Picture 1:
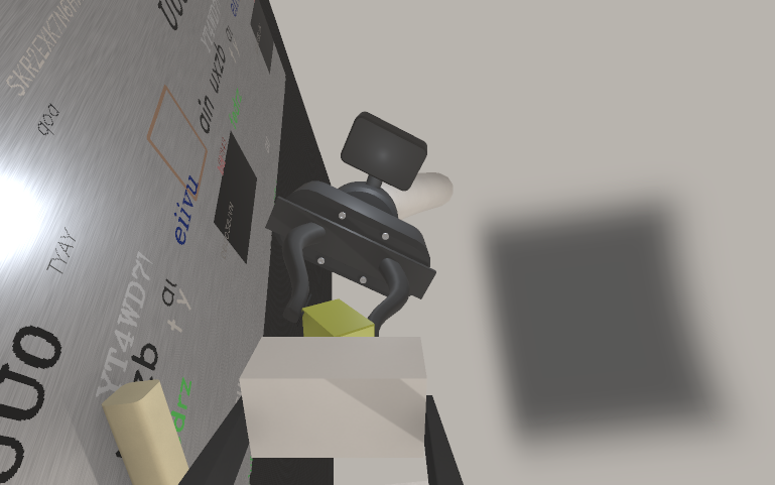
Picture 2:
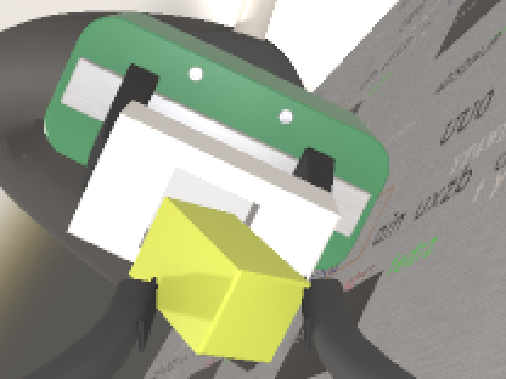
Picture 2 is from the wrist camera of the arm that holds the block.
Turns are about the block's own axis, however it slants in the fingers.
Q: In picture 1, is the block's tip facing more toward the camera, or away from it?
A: Toward
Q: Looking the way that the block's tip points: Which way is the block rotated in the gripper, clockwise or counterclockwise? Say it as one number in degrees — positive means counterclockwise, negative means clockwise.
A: -30.9
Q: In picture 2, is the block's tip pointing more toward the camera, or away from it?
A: Away
